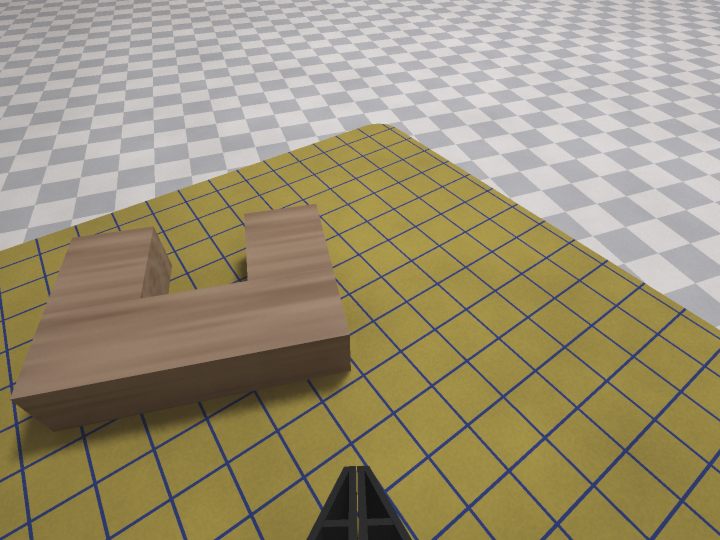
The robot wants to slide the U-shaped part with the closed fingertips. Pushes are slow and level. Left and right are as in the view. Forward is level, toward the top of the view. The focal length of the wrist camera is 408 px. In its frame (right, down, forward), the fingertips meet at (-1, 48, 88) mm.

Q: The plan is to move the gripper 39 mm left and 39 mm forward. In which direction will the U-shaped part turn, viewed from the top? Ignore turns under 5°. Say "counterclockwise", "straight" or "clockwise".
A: straight
